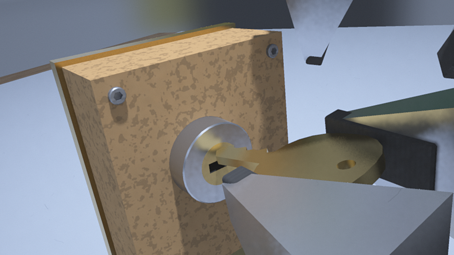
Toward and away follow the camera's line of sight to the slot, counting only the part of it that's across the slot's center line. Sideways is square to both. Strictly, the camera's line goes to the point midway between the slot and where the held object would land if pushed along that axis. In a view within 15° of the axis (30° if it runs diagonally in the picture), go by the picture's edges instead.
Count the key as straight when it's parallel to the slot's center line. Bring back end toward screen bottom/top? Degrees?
Toward screen bottom, 11°

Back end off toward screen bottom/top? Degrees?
Toward screen top, 11°

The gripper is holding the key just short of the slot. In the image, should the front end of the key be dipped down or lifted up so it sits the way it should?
up

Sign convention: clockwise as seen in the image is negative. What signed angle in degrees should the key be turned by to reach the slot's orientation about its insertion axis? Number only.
-6

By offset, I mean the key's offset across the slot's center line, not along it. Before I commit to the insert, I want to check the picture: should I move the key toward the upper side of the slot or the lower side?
Move it toward the lower side in the picture.

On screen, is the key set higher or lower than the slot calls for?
higher

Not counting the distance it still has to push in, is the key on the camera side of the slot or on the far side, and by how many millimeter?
On the camera side, 2.8 mm.

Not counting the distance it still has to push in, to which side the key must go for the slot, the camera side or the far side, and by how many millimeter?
To the far side, 2.8 mm.

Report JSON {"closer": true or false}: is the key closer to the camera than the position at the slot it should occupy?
{"closer": true}
